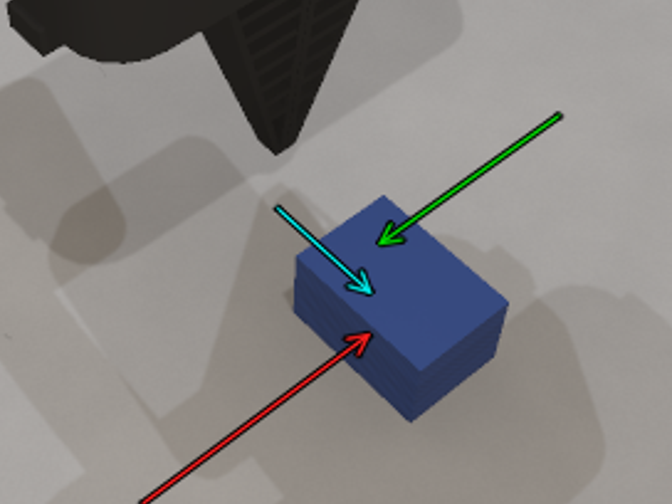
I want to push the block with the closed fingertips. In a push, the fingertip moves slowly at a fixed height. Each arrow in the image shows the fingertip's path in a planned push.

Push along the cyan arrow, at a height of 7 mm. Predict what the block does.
It slides along with almost no turn.
